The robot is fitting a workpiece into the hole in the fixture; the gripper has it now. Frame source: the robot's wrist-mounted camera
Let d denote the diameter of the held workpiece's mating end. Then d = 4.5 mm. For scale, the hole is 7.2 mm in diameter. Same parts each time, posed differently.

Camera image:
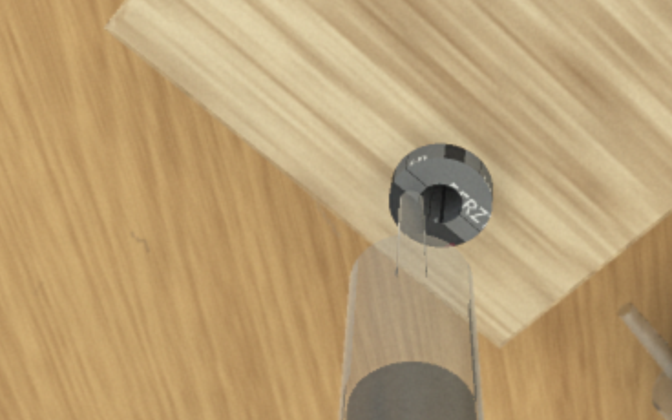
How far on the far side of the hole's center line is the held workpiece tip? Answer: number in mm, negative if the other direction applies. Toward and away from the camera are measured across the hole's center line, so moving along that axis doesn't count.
-1.0
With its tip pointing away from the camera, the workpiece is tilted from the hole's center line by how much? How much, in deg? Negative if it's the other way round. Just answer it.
0
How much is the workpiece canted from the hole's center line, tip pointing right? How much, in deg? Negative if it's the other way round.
-4
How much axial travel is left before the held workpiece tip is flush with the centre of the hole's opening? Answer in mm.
1.9 mm

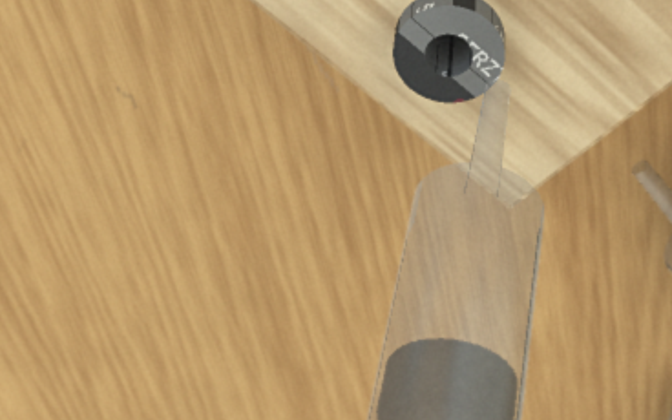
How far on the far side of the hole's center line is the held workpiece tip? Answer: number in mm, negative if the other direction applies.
1.9
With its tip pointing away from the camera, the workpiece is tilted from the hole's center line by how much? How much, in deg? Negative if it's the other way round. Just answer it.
-11
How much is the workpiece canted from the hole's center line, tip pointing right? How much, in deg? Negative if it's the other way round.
6
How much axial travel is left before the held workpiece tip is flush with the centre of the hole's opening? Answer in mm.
5.5 mm

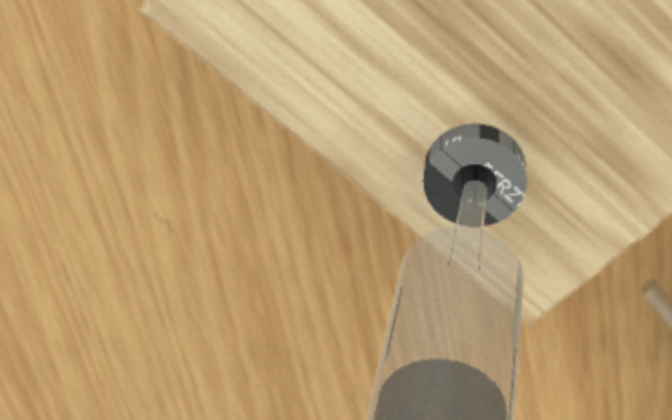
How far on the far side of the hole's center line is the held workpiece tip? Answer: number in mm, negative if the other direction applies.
-1.3
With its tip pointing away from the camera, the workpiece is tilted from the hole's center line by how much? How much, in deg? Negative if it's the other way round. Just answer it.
-1
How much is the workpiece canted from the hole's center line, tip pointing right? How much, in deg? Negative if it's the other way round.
4
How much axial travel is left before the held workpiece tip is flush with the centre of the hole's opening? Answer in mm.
4.3 mm

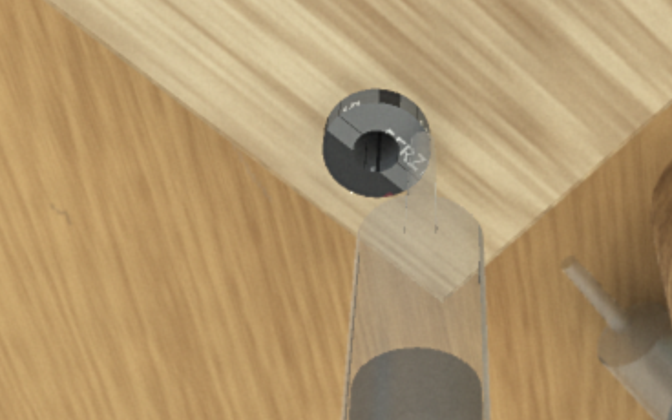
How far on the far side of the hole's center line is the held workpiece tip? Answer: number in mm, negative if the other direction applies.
-2.6
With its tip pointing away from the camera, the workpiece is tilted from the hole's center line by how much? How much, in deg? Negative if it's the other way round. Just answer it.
-9
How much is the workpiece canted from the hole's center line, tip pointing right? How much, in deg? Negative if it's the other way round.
1
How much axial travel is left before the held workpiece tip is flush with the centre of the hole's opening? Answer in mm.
1.2 mm
